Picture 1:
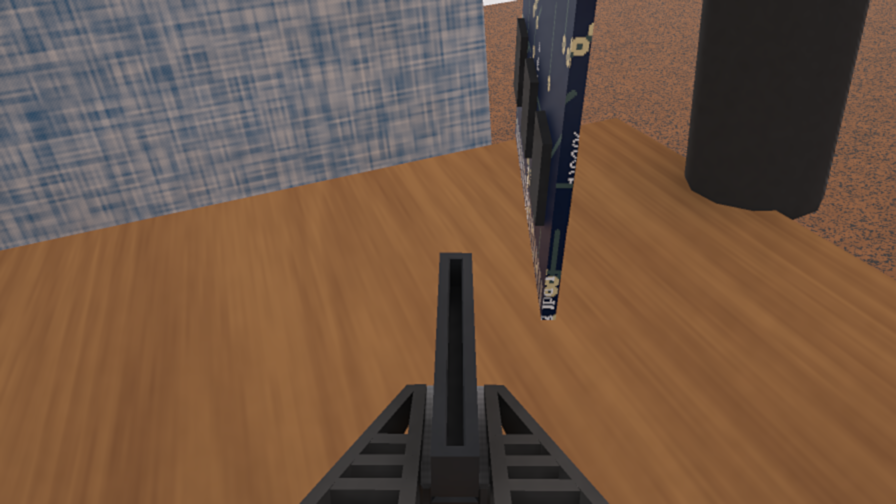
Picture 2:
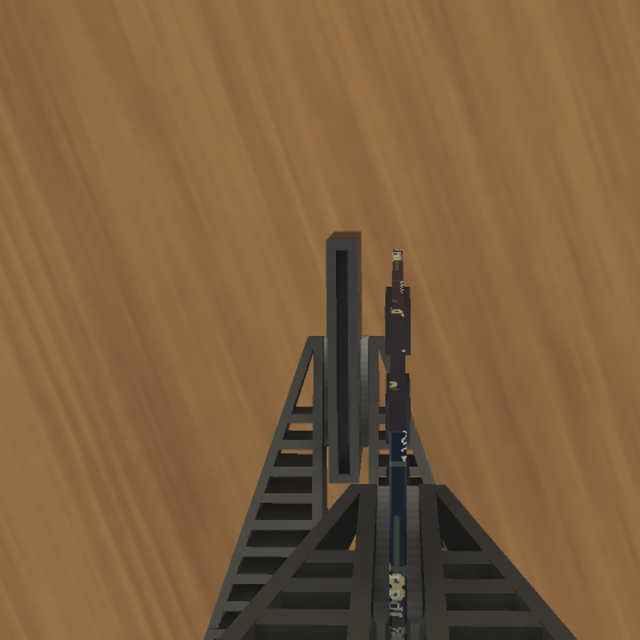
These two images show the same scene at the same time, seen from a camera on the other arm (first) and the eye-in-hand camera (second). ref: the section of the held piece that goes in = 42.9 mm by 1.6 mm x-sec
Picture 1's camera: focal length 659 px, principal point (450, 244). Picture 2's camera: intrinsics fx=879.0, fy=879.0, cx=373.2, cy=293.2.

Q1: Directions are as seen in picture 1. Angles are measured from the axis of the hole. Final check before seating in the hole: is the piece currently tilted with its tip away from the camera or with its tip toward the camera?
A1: It is tilted with its tip 9° away from the camera.
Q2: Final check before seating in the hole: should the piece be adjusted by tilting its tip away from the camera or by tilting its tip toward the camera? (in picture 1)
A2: It should be adjusted by tilting its tip 9° toward the camera.
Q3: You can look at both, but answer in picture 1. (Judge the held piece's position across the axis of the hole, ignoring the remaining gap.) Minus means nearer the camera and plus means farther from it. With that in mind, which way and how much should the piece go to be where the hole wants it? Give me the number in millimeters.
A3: -4 mm
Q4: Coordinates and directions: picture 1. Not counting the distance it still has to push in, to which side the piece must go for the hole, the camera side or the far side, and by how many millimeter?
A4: To the camera side, 4 mm.
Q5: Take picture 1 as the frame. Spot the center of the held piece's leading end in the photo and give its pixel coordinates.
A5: (531, 210)
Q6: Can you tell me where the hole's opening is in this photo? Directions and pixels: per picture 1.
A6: (455, 333)
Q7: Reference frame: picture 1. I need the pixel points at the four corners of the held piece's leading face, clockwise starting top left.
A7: (515, 134), (524, 134), (554, 319), (540, 319)
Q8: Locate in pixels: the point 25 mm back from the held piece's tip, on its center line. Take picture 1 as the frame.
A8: (546, 31)
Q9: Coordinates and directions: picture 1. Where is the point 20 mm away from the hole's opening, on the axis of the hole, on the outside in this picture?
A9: (455, 213)
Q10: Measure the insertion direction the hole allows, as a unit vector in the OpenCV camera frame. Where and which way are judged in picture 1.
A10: [0.00, 0.87, 0.50]
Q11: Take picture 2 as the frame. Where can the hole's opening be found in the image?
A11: (342, 364)
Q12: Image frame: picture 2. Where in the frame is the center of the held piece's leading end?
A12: (397, 373)
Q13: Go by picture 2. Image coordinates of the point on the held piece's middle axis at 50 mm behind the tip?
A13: (398, 541)
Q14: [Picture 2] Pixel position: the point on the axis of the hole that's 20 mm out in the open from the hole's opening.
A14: (335, 392)
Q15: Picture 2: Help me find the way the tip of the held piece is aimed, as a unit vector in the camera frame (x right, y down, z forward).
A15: [0.03, -0.30, 0.95]
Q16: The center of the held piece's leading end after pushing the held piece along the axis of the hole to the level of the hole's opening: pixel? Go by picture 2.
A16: (397, 349)
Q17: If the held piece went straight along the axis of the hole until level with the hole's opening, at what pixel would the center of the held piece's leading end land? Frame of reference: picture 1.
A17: (523, 321)
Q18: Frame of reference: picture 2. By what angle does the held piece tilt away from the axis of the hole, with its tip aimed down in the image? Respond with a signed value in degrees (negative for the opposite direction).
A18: -9
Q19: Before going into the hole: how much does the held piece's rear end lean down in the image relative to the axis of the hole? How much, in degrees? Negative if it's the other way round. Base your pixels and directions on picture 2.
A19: 9
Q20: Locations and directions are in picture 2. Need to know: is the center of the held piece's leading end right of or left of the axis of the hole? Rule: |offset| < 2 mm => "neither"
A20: right
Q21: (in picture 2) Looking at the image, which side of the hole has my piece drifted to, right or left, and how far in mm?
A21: Right, 10 mm
